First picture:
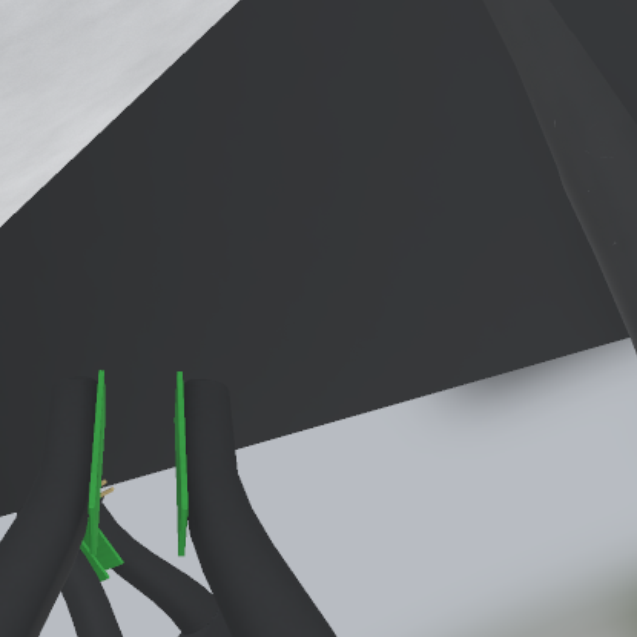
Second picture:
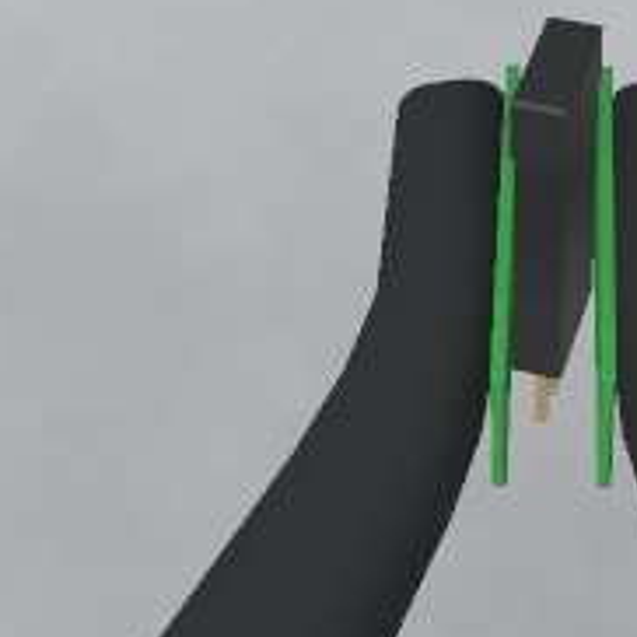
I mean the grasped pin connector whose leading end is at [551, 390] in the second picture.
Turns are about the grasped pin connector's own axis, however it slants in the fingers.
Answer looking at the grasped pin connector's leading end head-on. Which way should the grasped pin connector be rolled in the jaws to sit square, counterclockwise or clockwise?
Clockwise

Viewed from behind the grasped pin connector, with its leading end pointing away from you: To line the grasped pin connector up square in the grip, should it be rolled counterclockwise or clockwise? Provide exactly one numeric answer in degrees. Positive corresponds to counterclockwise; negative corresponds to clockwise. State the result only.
14

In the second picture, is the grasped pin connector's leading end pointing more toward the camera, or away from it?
Away

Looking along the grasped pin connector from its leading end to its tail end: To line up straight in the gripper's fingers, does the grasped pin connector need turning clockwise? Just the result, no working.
Yes

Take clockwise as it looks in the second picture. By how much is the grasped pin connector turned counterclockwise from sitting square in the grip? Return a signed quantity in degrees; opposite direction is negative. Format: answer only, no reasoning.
-14
